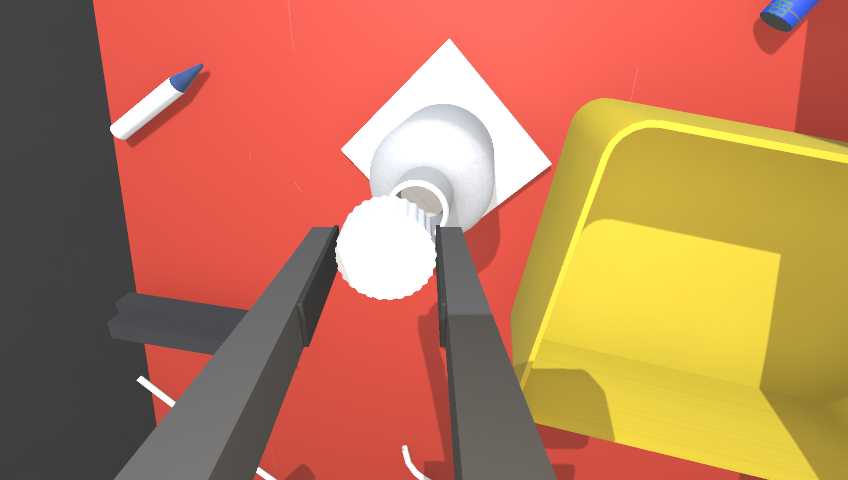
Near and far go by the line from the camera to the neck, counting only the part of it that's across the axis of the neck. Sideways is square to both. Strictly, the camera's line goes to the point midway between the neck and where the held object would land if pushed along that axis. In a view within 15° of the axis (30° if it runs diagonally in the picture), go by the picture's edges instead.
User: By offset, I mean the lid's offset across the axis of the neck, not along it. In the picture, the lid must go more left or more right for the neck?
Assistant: More right

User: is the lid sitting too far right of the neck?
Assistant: no

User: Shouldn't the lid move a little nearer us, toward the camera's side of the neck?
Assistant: Yes

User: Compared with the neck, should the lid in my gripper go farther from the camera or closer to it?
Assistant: It should go closer to the camera.

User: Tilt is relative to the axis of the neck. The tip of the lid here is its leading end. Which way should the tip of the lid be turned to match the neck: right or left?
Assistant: Right

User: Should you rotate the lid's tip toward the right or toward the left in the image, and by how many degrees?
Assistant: Toward the right, 8.3°
